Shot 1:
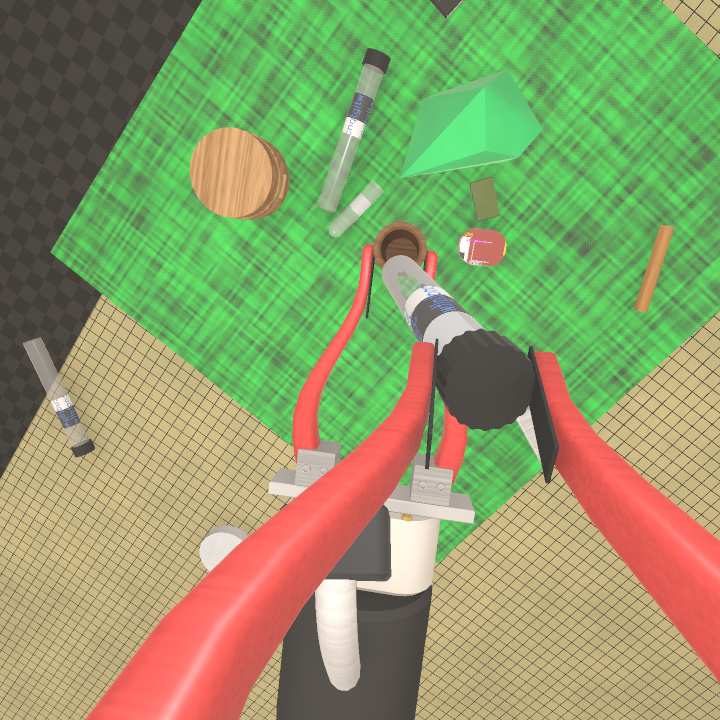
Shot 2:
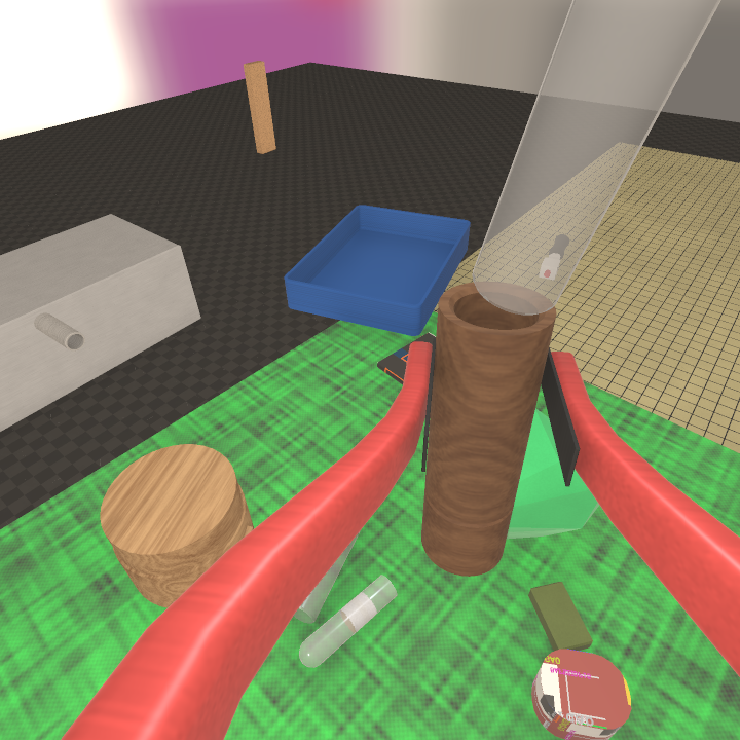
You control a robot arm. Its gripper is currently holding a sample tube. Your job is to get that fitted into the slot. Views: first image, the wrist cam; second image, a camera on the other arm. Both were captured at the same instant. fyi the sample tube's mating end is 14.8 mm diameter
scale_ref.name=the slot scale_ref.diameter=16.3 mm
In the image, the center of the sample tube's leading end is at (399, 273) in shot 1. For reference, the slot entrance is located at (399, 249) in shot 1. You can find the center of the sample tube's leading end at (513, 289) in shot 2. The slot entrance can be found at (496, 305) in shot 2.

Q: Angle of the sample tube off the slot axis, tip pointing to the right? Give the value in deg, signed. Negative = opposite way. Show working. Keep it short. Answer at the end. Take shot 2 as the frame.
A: Tip at (513, 289)
30 mm back along its center line: (597, 103)
If it were straight, that would be at (545, 88)
The difference has a component of 51.7 px to the right
At about 8.01 px/mm, that's 51.7 / 8.01 = 6.5 mm
Its back end leans asin(6.5 / 30) = 13° that way, so its tip points to the left
Answer: -13

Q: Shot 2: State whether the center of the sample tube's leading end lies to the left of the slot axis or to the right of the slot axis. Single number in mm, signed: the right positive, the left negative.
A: 2.4

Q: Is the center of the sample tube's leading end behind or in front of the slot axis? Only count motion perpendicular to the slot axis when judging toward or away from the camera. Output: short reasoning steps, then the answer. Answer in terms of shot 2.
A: Tip at (513, 289), slot at (496, 305)
Gap along the axis ≈ 8.4 mm
Pushed straight in, it lands at (506, 331)
Its miss has a component of 24.7 px toward the viewer
Scale that way ≈ 2.57 px/mm
Offset = 24.7 / 2.57 = 9.6 mm
Answer: in front

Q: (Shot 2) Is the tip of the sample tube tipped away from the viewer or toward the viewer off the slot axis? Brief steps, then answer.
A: If it were straight, the sample tube would be seen about 65° from end-on
It's seen about 57° from end-on
Its back end leans 65 - 57 = 8° toward the viewer, so its tip points away from the viewer
Answer: away
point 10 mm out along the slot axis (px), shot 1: (399, 247)
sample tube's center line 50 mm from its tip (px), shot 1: (424, 305)
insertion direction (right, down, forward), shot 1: [0.10, -0.16, 0.98]
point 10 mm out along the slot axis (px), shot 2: (503, 257)
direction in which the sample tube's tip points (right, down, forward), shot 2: [-0.15, 0.68, 0.72]
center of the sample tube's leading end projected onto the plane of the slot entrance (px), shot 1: (399, 273)

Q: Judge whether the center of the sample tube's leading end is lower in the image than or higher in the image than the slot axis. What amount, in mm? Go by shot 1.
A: lower, 9.9 mm
